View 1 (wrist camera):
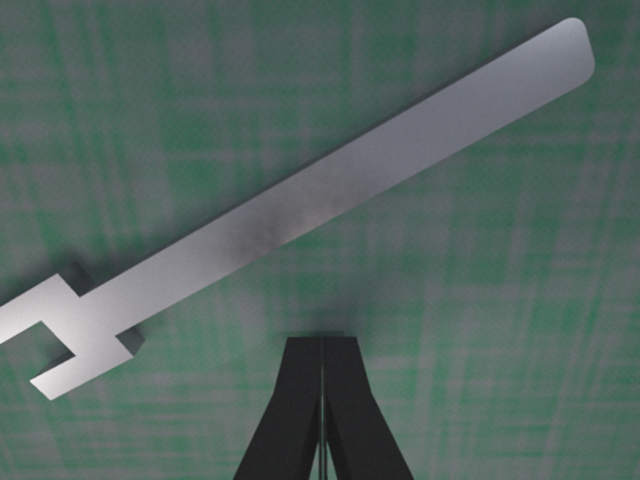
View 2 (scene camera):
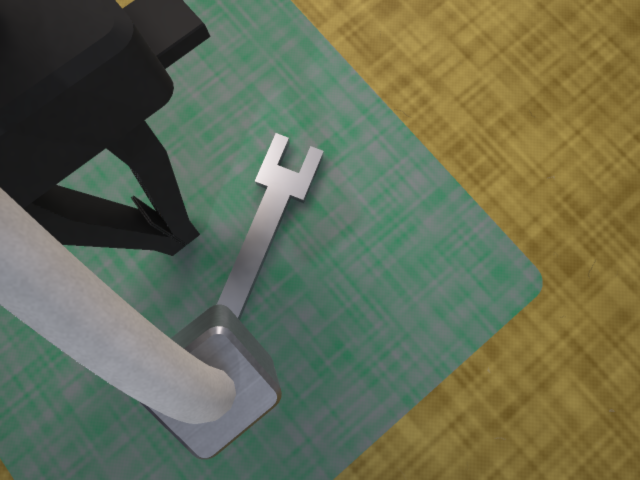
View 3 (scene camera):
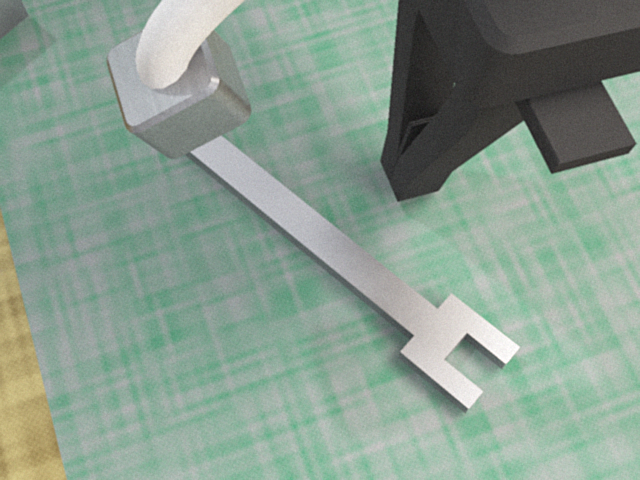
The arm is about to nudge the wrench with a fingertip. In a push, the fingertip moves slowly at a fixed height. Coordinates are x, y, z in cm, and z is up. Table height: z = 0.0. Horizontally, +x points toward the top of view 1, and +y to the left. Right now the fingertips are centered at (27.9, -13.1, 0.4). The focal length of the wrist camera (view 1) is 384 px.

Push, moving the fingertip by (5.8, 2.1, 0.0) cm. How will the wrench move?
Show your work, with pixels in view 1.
The push goes from (322, 359) to (232, 158).
In view 1, it goes mostly up.
The center of mass is at (232, 238).
The push's line passes right of the center of mass.
Pushing up, right of the center of mass, turns it counterclockwise.
Answer: It slides, and turns counterclockwise by about 20° (seen from above).
